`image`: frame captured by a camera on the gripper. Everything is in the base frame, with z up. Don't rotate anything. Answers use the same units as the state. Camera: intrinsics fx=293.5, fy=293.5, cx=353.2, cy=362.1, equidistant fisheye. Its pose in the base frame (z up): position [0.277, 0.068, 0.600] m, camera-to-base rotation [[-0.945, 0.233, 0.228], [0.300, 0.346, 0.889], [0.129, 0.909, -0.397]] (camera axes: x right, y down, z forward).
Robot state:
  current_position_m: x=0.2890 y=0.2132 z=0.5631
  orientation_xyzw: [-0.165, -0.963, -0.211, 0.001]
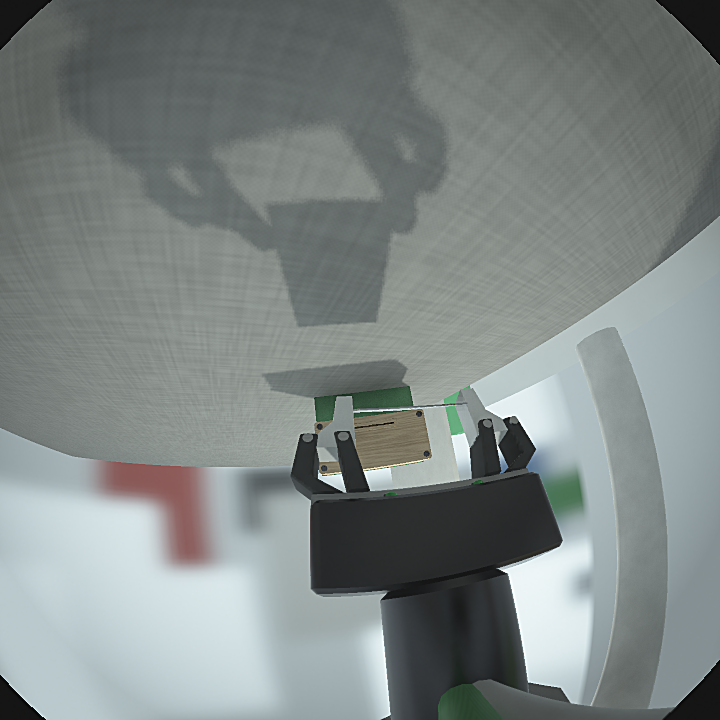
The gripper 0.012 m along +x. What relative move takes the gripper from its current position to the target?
x=0.0120 y=0.0000 z=0.0000
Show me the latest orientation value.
[-0.165, -0.963, -0.211, 0.001]
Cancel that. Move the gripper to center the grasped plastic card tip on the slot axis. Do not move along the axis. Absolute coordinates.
x=0.2887 y=0.2133 z=0.5571
